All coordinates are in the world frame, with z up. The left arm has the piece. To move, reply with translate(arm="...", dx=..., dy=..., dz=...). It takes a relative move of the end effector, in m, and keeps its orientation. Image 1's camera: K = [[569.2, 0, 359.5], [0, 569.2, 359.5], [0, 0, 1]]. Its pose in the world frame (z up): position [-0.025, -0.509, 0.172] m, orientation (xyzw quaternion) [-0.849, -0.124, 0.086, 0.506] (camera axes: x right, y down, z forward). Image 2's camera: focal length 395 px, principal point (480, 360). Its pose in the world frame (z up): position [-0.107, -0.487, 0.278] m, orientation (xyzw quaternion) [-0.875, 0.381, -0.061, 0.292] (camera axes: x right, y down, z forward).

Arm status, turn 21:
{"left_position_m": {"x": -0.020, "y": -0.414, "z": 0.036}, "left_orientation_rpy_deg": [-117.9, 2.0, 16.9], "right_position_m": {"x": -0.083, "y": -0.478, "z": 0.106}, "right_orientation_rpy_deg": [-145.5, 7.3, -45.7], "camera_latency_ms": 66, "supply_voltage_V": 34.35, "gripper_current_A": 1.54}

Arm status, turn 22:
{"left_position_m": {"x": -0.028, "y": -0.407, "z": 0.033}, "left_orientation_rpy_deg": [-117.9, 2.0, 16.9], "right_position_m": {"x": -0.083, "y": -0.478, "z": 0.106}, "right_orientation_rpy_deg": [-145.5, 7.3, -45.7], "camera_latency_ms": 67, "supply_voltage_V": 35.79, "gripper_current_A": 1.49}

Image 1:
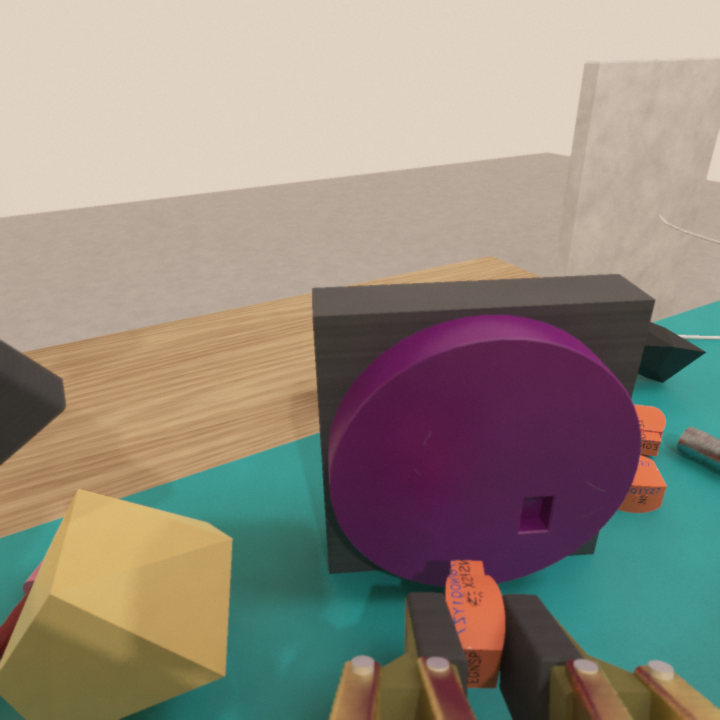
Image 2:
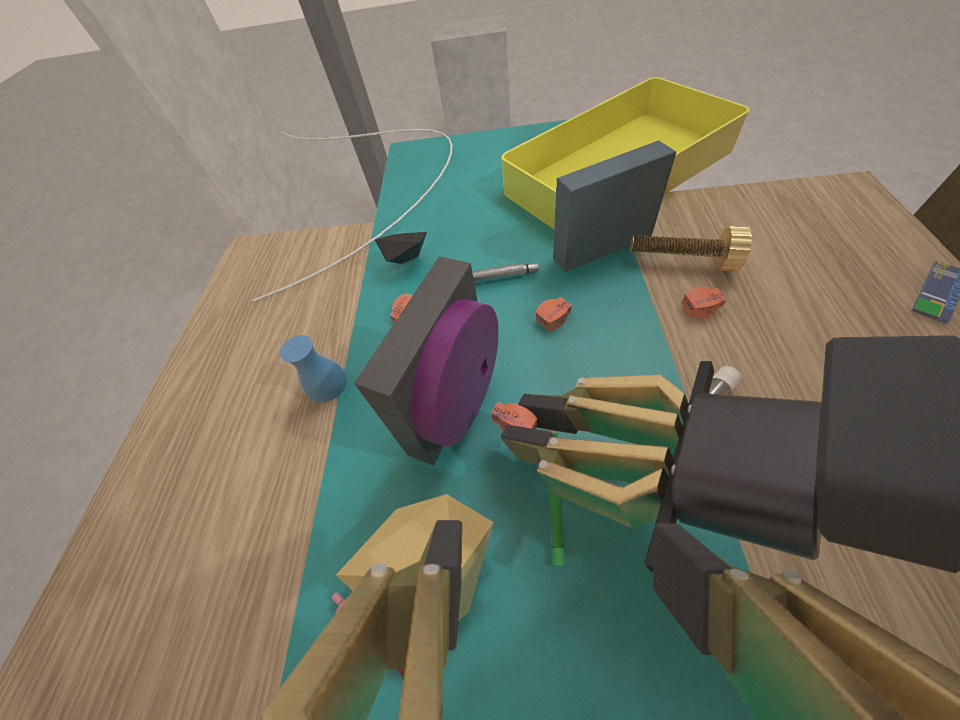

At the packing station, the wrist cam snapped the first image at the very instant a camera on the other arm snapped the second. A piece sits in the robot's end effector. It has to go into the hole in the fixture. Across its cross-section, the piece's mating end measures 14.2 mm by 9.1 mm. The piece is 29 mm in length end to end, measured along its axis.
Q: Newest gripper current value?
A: 1.49 A
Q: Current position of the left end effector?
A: {"x": -0.028, "y": -0.407, "z": 0.033}
